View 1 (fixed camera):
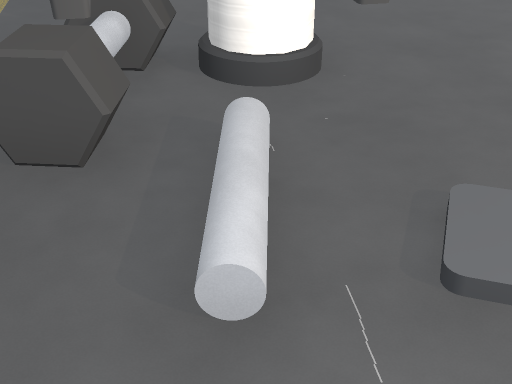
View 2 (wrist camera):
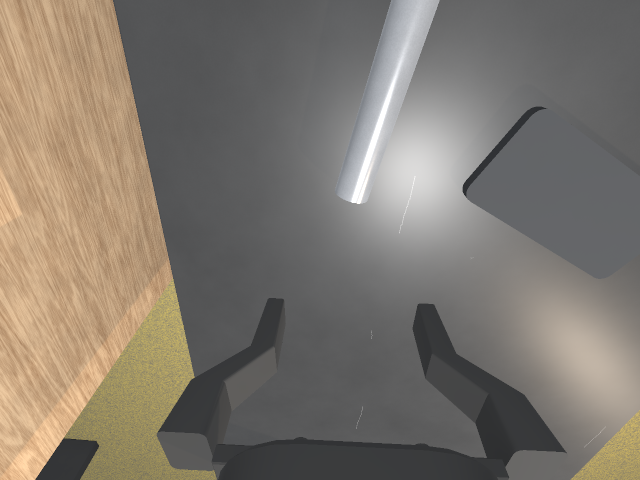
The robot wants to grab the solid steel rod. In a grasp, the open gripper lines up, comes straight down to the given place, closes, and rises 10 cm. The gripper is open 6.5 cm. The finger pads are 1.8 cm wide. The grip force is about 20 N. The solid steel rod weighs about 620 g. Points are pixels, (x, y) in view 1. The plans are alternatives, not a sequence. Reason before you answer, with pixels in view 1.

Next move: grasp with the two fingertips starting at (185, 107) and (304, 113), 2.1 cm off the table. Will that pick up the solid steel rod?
Way in: clear.
The fingers overlap it by 0.4 cm from their tips.
They meet a corner or a slope.
That's too steep for friction to hold.
Answer: No

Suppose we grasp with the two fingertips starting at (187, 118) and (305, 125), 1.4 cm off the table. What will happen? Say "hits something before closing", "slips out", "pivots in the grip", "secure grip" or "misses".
Way in: clear.
The fingers overlap it by 1.2 cm from their tips.
Width at the pads: 2.6 cm
Once gripped, the pads press on it about 5° from head-on.
Weight: about 620 g
Center of mass: (240, 186), 7.0 cm horizontally from the middle of where it's gripped
That's more twist than the pads can resist.
Answer: pivots in the grip
